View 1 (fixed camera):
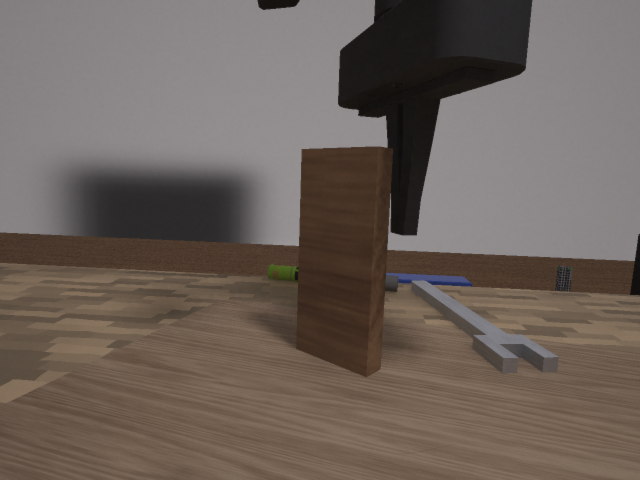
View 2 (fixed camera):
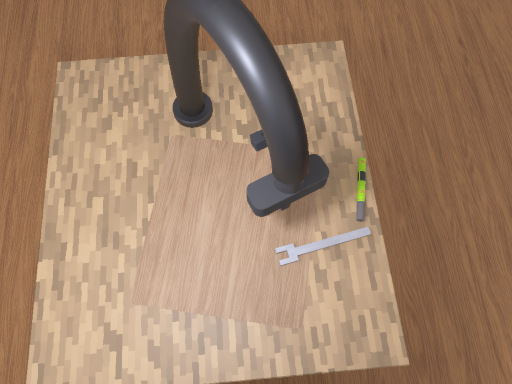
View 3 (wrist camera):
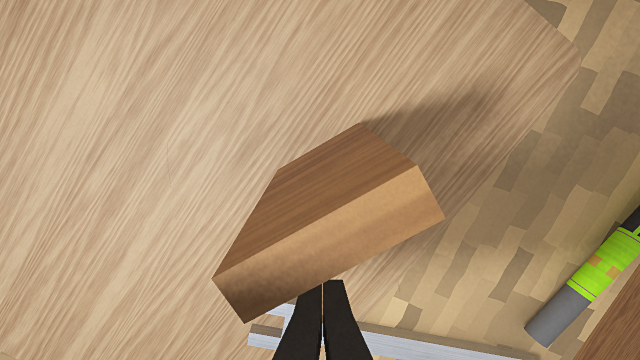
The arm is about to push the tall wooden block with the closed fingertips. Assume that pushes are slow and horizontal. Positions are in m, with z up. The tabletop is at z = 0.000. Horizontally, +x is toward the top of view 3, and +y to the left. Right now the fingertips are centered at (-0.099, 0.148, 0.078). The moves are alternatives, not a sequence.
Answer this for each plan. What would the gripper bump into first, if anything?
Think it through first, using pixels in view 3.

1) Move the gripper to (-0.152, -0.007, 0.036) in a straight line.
Path of the gripper's tip: (322, 290) to (600, 334)
Height above the table: 0.078 m to 0.036 m
Nothing is in the way.
Answer: Nothing

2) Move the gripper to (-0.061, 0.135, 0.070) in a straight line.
Path of the gripper's tip: (322, 290) to (356, 193)
Height above the table: 0.078 m to 0.070 m
After 0.024 m, a finger hits the tall wooden block at (290, 299).
Answer: The tall wooden block

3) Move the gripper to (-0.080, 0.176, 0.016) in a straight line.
Path of the gripper's tip: (322, 290) to (273, 199)
Height above the table: 0.078 m to 0.016 m
After 0.035 m, the body of the gripper hits the tall wooden block at (244, 322).
Answer: The tall wooden block

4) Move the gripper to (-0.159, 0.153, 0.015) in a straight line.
Path of the gripper's tip: (322, 290) to (314, 321)
Height above the table: 0.078 m to 0.015 m
Nothing is in the way.
Answer: Nothing
